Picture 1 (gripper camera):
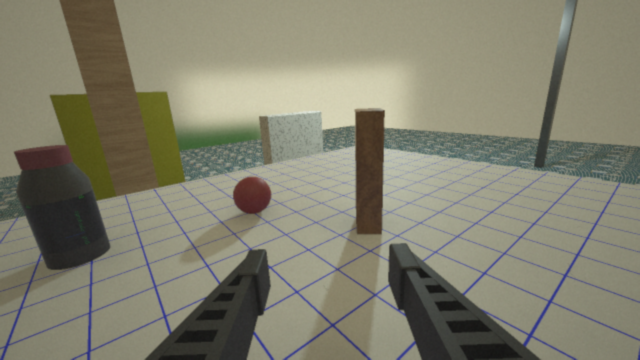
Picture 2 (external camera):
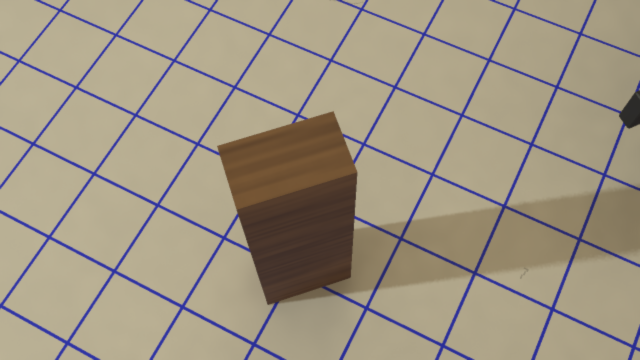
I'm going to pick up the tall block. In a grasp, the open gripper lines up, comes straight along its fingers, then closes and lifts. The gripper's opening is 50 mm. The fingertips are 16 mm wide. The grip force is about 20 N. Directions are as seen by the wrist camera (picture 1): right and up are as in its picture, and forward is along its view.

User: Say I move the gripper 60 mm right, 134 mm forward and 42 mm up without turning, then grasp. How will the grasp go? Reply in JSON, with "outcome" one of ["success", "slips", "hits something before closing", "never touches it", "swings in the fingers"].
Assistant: {"outcome": "hits something before closing"}

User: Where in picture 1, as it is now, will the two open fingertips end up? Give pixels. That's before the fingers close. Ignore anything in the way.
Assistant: (362, 174) and (417, 171)

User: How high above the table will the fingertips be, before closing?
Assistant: 52 mm

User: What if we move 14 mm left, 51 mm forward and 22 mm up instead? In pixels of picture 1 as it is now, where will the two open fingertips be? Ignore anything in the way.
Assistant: (262, 204) and (344, 200)

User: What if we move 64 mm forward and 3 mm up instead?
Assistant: (287, 231) and (363, 228)
